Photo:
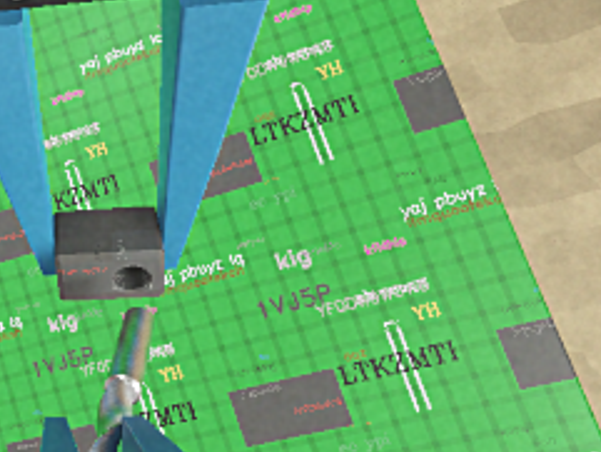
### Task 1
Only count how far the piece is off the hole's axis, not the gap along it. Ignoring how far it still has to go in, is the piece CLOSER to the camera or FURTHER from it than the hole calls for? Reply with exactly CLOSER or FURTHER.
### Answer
CLOSER

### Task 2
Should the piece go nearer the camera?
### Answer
No

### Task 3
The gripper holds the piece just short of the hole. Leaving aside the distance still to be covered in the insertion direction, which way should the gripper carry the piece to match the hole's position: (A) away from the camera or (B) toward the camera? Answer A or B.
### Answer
A

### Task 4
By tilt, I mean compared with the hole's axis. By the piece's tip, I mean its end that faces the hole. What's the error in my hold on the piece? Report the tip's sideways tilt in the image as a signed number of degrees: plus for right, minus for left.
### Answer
11°

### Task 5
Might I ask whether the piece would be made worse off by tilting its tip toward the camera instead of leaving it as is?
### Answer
No
